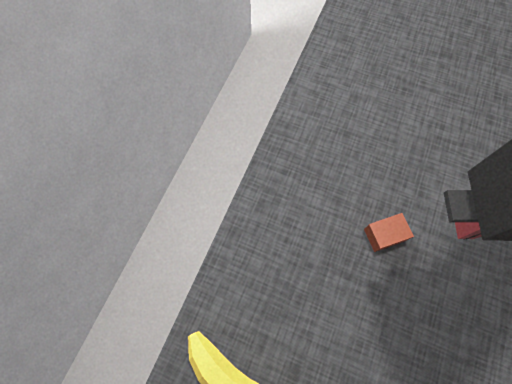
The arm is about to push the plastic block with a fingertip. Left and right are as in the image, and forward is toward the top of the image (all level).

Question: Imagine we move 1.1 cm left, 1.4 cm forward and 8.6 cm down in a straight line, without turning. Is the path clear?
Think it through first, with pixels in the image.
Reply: Path of the gripper's tip: (463, 231) to (404, 238)
Height above the table: 8.4 cm to -0.2 cm
After 6.7 cm, a finger hits the plastic block at (413, 236).
Answer: No.
